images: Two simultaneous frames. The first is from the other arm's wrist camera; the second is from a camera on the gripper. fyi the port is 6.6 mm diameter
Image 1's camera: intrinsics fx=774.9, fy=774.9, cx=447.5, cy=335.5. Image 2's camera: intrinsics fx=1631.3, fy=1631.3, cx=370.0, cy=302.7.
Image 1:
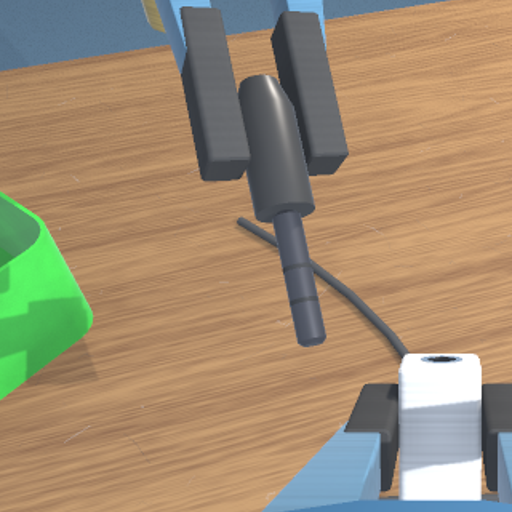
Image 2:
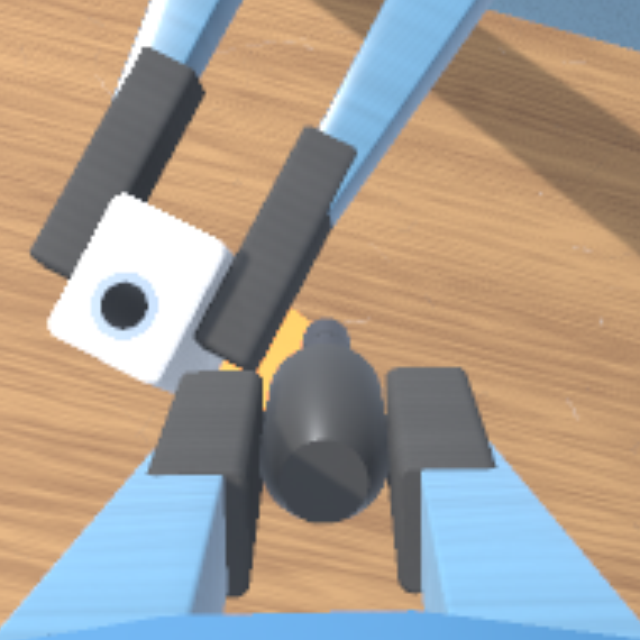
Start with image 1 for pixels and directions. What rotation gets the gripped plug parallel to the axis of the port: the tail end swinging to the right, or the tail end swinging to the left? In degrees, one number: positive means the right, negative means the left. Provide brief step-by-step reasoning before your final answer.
Tip at (313, 344)
50 mm back along its center line: (267, 128)
If it were straight, that would be at (307, 105)
The difference has a component of 47.0 px to the left
At about 4.71 px/mm, that's 47.0 / 4.71 = 10.0 mm
Its tail end leans asin(10.0 / 50) = 12° that way, so its tip points to the right
=> 12

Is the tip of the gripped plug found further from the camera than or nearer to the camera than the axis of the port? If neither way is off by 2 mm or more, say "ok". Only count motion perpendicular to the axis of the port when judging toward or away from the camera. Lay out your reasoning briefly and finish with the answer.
Image 1: tip at (313, 344), port at (441, 359)
Image 2: tip at (326, 339), port at (124, 305)
Let g be the gap along the axis, d the offset away from image 1's camera, and s the offset to the right in image 1
s ≈ -28.3 mm
In image 1 it looks 3.2 mm out along the axis: 0.98 g + 0.17 d + 0.01 s = 3.2
In image 2 it looks -9.7 mm across the axis (down is positive): 0.99 d + 0.15 s = -9.7
Solving: g = 4.5 mm, d = -5.5 mm
=> Nearer

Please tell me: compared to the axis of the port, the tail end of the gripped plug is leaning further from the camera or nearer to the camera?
Further

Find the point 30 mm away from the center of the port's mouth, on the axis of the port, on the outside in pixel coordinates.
(441, 226)

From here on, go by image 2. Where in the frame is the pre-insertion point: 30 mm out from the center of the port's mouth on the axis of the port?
(70, 274)

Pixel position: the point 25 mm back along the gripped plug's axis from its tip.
(325, 388)

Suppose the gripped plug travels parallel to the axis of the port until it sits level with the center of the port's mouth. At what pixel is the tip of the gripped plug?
(329, 343)

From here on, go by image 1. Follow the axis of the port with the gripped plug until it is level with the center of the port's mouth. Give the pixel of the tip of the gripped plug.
(313, 365)
